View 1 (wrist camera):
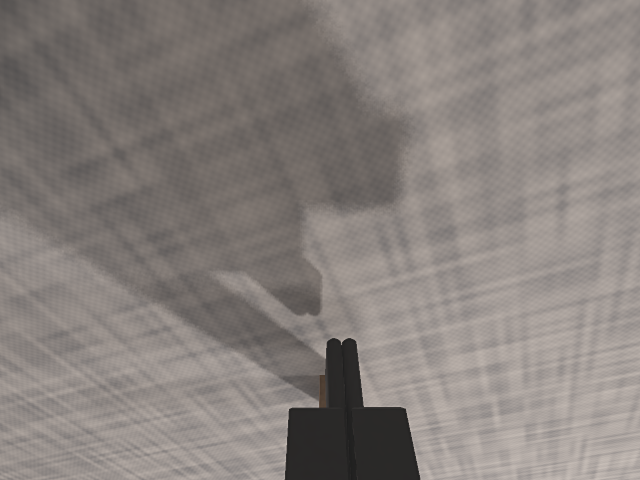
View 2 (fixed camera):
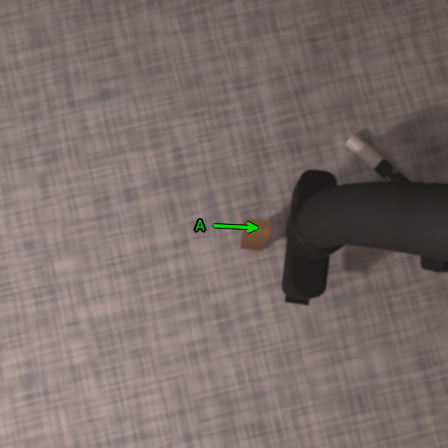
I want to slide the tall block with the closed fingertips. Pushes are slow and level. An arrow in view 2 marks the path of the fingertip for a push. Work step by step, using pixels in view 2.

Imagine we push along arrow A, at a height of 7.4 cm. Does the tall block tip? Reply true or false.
Center of mass: (253, 236)
Path: (214, 225) to (255, 227)
The push is 7.4 cm up, and the edge of the base is 1.1 cm past the center of mass.
Tipping takes table friction over about 0.1, and most tables have more.
Answer: true
